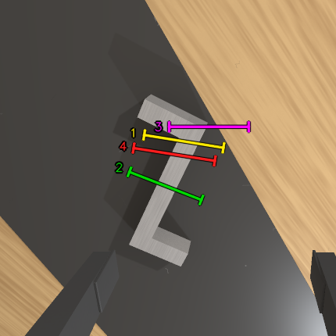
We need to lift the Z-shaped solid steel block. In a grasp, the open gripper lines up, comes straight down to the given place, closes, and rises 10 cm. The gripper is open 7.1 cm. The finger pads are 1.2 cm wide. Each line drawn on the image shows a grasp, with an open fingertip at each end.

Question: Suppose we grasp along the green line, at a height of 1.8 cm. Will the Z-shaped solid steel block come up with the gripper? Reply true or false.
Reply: true
